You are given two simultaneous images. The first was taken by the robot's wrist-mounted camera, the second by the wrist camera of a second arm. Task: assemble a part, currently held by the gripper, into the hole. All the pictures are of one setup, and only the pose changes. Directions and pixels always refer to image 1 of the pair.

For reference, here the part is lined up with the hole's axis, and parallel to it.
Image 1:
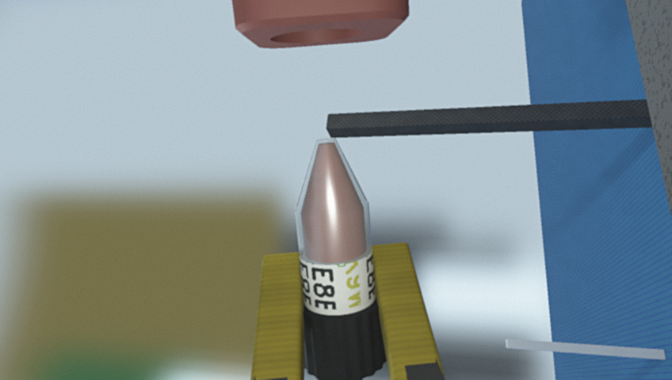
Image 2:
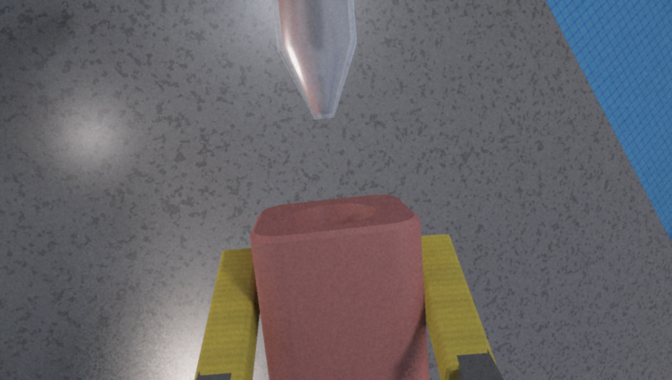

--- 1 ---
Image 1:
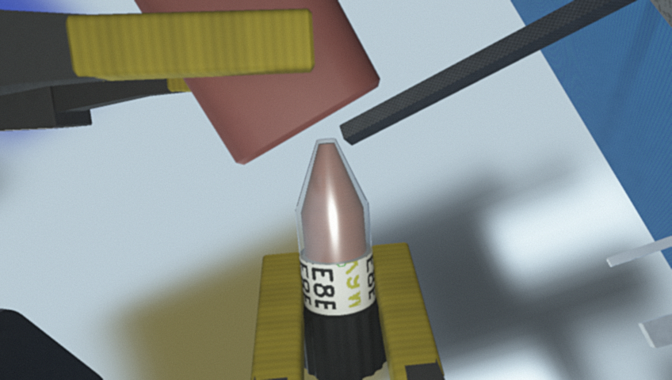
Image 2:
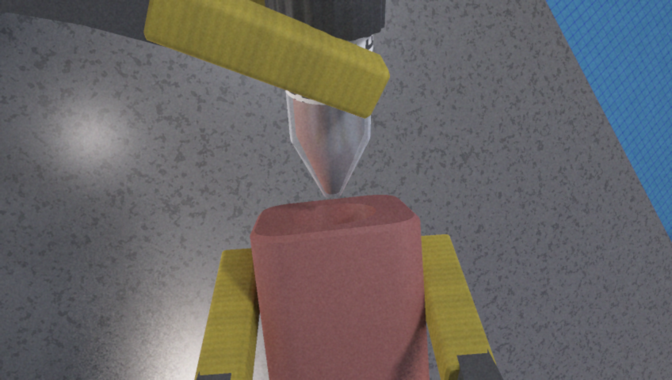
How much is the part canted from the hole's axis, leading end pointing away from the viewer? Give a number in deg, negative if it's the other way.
-3
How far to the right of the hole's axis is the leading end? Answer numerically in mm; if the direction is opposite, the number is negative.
1.8
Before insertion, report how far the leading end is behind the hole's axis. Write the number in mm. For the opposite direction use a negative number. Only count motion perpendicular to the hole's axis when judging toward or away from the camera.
0.2
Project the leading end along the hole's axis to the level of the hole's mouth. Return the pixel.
(316, 121)
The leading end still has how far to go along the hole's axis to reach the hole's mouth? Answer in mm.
3.6 mm

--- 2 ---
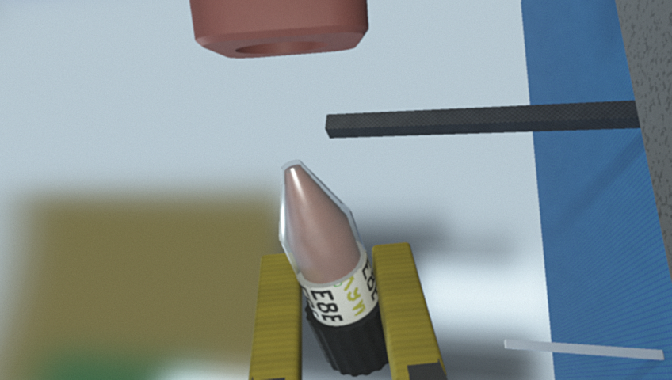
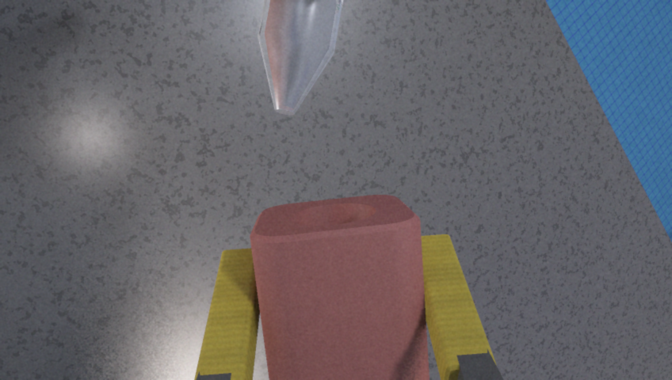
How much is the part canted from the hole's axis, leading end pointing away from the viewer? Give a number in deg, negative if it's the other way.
-15
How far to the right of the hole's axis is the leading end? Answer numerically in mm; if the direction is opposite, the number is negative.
-0.6
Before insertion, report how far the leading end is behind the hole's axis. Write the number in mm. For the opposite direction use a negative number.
-7.0
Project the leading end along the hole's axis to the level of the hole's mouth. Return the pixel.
(278, 43)
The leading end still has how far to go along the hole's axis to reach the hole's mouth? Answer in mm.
19.6 mm

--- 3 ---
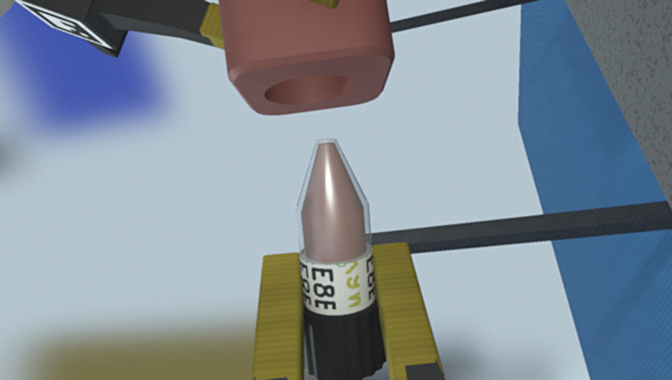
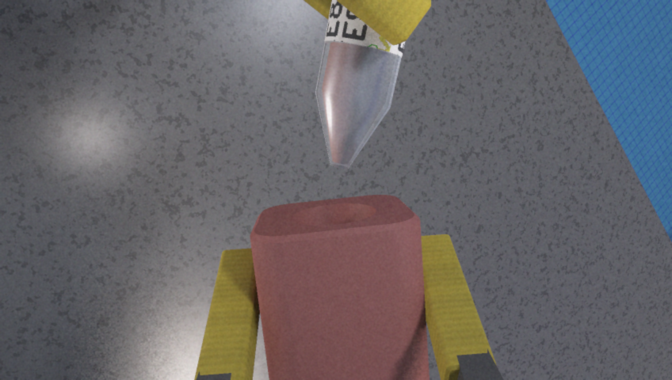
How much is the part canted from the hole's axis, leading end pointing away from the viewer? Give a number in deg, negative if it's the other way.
-16
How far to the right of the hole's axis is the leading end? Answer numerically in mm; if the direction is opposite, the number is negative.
1.7
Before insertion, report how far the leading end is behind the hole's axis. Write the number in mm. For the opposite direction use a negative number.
2.0
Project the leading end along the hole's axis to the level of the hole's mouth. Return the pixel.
(319, 93)
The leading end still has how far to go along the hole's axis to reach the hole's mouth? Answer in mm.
8.6 mm
